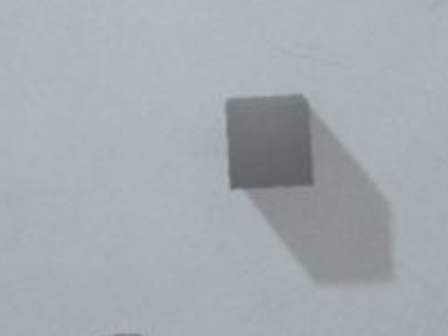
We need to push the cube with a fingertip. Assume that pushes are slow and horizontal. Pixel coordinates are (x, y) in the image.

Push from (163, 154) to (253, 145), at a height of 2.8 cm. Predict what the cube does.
It slides along with almost no turn.

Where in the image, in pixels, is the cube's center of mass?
(267, 139)
